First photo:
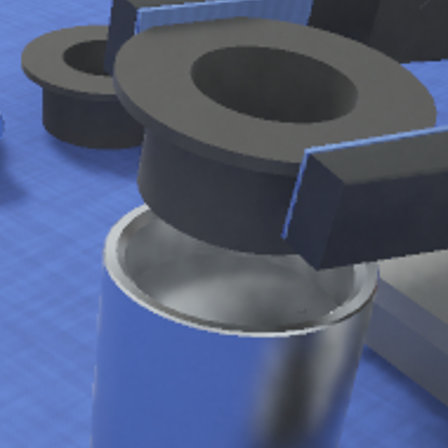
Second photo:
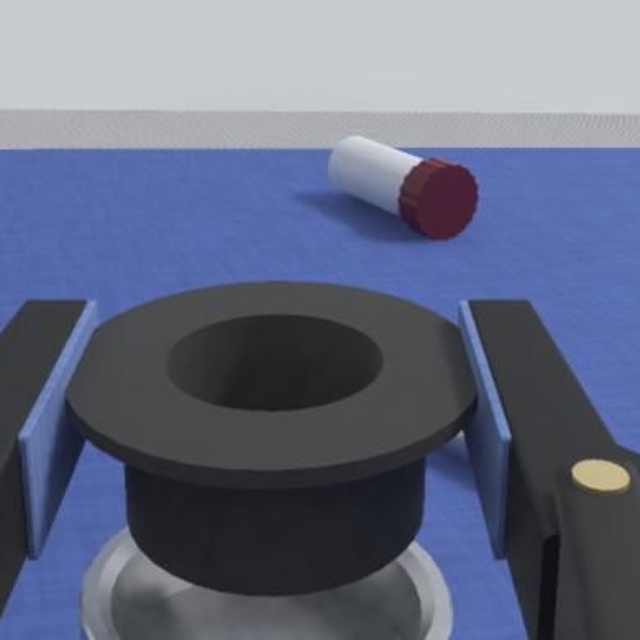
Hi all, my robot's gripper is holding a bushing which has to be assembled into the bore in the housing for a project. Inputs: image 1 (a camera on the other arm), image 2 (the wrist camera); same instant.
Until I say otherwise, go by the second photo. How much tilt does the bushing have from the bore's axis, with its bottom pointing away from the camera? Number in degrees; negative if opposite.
+2.8
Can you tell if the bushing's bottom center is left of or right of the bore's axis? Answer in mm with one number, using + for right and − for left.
+0.4
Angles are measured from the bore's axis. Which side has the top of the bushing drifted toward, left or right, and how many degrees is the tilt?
Left, 3.6°
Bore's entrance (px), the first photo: (239, 255)
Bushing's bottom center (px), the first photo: (247, 192)
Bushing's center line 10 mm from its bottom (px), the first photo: (261, 134)
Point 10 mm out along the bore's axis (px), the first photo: (248, 199)
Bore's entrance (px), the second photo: (267, 585)
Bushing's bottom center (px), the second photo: (276, 501)
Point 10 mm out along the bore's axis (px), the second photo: (272, 509)
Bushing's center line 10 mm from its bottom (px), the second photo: (275, 423)
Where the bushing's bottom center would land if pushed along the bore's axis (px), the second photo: (271, 584)
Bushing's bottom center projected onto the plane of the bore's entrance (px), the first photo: (237, 254)
